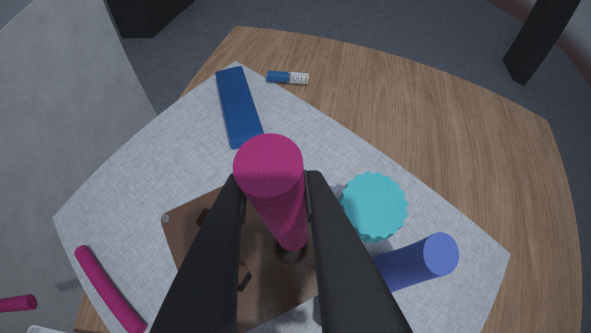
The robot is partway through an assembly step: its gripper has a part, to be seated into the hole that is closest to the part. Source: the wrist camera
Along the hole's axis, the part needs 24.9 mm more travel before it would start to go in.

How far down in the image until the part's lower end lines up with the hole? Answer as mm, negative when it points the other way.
1

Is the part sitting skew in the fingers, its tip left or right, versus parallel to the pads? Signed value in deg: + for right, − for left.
5

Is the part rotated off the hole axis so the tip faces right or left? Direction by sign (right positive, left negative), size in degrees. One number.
5

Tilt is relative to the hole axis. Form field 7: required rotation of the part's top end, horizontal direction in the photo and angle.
Right, 5°

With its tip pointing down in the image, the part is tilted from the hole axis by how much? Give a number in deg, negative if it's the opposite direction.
-4
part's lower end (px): (292, 237)
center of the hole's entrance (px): (291, 246)
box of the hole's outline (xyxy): [275, 231, 307, 261]
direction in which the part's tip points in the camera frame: [0.05, 0.44, 0.90]
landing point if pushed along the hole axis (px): (291, 245)
